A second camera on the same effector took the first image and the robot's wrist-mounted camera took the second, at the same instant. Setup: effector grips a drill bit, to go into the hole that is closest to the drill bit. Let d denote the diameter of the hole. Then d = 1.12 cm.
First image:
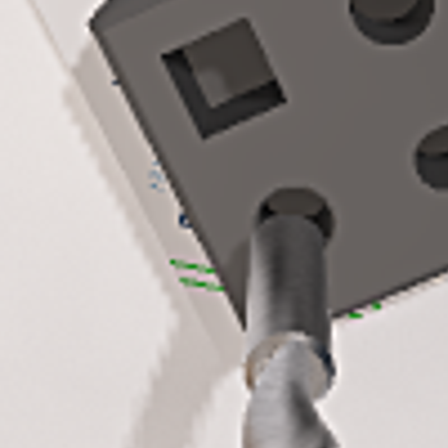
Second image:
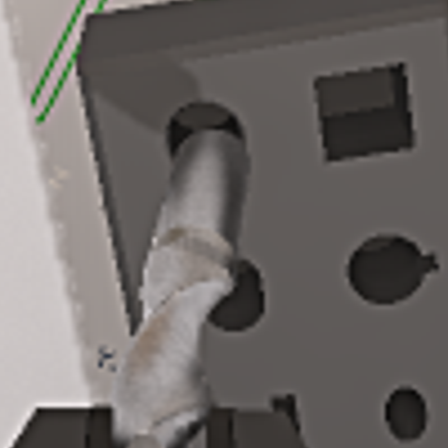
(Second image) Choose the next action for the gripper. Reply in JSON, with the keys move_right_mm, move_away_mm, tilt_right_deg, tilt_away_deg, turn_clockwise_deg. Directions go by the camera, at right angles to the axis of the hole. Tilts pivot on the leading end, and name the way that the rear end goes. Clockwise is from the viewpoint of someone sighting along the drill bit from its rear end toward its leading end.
{"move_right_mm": -1.0, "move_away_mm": 0.8, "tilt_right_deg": 6, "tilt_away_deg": 1, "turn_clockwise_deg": 0}
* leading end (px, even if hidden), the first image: [287, 245]
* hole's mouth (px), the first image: [295, 225]
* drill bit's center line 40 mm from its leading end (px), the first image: [289, 399]
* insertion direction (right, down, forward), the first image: [-0.01, -0.32, 0.95]
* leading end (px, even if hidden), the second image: [213, 161]
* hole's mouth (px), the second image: [204, 139]
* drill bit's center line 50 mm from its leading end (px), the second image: [178, 331]
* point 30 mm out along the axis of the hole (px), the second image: [210, 223]
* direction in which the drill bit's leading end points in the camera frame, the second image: [0.10, -0.31, 0.95]
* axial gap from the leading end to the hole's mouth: 11.0 mm
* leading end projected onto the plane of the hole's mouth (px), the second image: [210, 134]
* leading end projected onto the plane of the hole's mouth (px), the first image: [287, 220]
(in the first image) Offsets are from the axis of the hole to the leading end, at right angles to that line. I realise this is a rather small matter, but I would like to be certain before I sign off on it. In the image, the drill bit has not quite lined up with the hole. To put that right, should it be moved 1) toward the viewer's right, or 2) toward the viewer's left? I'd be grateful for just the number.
1
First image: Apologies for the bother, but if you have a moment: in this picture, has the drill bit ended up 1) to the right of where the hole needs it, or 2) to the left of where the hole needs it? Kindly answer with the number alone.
2
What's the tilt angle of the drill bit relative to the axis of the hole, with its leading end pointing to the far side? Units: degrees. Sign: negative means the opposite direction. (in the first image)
-5.9
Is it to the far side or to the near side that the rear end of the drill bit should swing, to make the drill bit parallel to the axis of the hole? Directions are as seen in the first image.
near side
